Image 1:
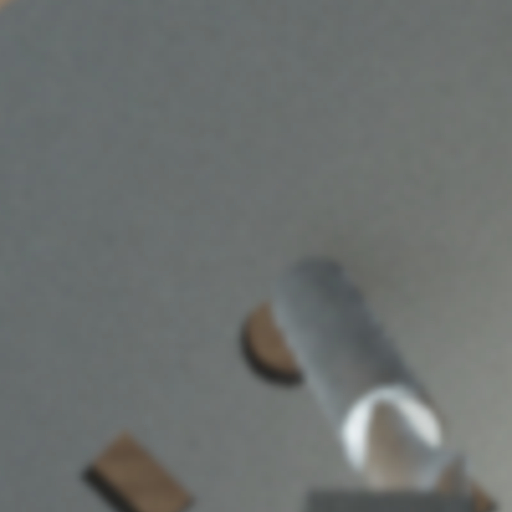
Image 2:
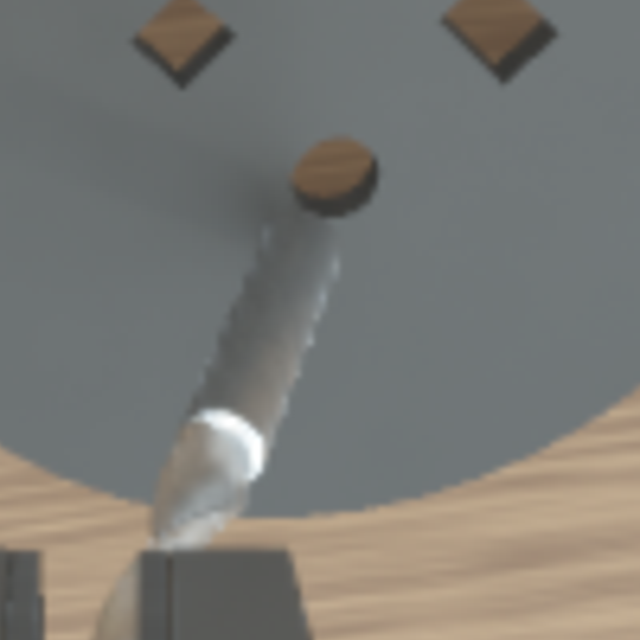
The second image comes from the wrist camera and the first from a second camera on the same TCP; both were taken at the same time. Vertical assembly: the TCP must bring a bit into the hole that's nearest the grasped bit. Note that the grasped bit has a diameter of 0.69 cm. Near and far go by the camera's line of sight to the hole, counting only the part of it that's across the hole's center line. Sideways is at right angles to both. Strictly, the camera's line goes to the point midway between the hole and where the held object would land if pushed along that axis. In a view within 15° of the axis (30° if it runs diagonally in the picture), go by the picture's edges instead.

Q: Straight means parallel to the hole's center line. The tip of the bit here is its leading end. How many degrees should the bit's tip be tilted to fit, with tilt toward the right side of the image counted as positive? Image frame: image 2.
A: -19°
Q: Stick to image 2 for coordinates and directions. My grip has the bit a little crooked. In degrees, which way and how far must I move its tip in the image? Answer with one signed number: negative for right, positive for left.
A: 19°
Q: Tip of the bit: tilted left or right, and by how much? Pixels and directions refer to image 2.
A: Right by 19°
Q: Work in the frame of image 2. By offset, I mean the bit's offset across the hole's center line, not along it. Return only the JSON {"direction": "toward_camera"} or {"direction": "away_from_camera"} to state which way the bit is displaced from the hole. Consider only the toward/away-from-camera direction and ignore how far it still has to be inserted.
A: {"direction": "away_from_camera"}
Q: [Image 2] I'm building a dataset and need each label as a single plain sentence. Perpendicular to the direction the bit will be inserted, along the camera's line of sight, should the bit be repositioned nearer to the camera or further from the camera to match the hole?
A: It should be repositioned nearer to the camera.
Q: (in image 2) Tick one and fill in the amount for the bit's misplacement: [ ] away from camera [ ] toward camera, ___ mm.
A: Away from camera, 3.6 mm
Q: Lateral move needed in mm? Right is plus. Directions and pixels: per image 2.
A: 4.1 mm
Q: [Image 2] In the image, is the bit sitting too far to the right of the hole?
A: No
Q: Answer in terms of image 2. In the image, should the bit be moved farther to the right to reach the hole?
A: Yes
